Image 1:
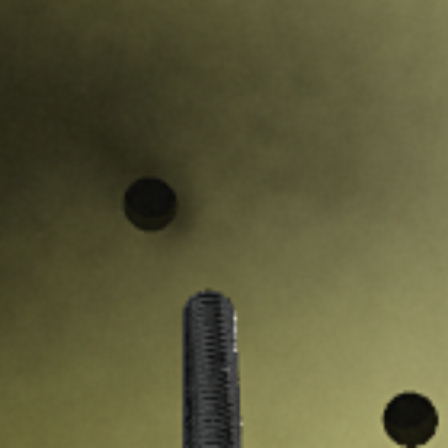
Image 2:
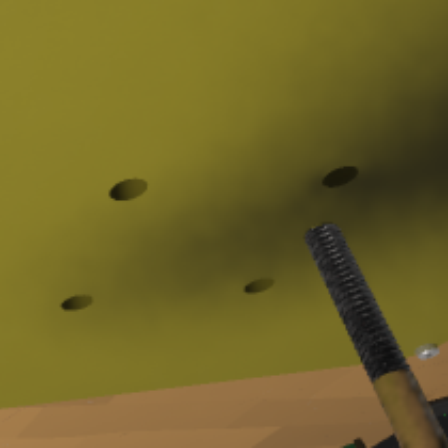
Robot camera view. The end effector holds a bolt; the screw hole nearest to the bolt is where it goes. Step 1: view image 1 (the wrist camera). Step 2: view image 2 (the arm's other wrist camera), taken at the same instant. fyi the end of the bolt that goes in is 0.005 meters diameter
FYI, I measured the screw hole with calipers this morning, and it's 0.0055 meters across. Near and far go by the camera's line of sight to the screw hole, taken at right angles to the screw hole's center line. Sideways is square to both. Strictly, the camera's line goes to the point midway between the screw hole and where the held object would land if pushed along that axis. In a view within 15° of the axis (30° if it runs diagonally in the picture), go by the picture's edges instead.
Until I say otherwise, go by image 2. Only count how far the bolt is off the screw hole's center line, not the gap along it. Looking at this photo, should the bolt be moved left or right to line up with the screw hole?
It should be moved right.
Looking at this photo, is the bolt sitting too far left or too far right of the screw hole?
It's sitting too far left.
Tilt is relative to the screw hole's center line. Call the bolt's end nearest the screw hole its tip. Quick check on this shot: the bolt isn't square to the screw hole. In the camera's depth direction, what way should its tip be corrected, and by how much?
Toward the camera, 7.4°
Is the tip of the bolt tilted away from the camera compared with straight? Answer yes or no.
yes
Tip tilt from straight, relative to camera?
7.4° away from the camera.
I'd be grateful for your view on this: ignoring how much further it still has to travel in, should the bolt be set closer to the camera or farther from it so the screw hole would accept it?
farther
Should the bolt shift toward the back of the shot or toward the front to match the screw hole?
Toward the back
